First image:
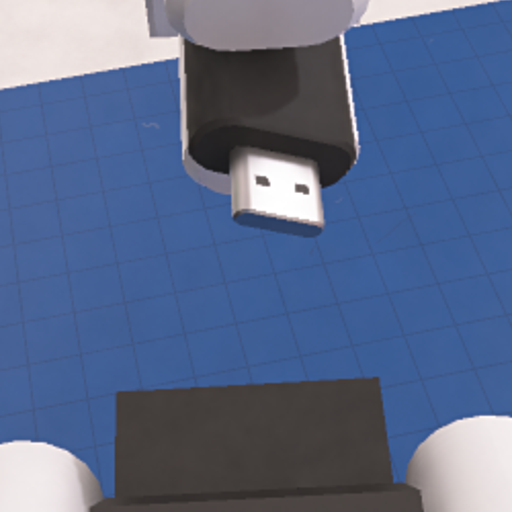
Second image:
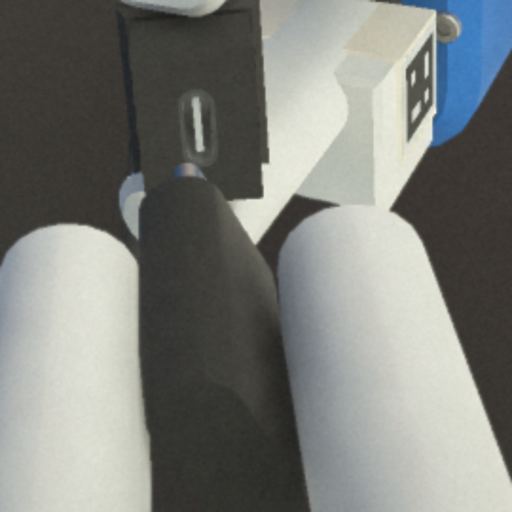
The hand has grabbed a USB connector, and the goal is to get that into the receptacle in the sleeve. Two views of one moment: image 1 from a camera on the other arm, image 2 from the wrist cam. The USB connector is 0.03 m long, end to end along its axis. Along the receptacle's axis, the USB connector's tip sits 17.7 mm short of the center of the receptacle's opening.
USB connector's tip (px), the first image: (279, 225)
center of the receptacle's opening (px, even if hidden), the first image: (249, 423)
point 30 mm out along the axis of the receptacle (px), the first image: (229, 112)
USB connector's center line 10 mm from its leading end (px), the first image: (270, 131)
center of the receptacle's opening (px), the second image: (198, 128)
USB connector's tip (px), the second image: (202, 196)
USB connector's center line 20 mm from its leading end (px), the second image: (215, 351)
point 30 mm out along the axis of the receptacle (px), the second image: (215, 319)
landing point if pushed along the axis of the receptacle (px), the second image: (193, 99)
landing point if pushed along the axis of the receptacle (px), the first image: (296, 421)
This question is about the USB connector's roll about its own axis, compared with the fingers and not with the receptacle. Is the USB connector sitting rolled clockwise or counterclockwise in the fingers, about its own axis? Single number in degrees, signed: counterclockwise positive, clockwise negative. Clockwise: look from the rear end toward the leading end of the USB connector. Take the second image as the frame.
24
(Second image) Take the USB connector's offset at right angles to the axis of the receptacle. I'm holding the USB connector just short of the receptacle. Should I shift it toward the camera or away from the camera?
I should shift it away from the camera.
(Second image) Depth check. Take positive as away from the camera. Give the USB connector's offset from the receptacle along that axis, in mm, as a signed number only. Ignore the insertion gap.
-3.6
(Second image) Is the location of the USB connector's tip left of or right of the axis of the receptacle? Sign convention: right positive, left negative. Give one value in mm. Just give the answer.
-0.2
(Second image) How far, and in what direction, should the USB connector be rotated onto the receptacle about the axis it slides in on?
24 degrees clockwise
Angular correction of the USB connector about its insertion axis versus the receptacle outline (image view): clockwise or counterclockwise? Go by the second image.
clockwise
